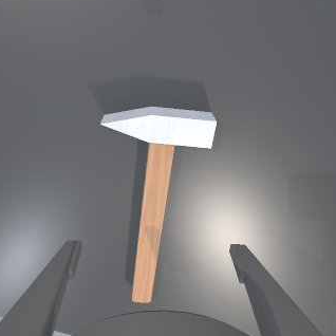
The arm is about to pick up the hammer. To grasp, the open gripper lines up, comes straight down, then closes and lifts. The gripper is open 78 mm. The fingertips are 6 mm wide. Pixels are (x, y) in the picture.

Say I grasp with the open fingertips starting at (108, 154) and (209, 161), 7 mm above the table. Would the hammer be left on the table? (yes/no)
no
